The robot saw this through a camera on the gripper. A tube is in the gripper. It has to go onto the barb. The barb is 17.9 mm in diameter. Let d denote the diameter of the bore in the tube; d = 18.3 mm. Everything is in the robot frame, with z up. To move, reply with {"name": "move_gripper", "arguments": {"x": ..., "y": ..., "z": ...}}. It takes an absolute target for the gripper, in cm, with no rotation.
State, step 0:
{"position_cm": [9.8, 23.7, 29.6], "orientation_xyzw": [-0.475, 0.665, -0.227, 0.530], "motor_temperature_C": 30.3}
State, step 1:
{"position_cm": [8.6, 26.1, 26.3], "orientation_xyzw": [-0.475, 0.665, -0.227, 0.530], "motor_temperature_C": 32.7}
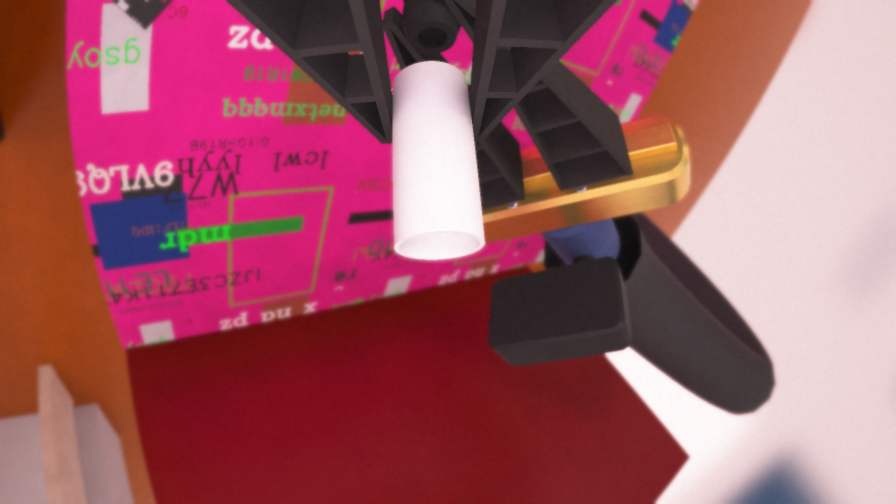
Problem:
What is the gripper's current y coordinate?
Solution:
26.1 cm
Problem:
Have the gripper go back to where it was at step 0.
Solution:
{"name": "move_gripper", "arguments": {"x": 9.8, "y": 23.7, "z": 29.6}}
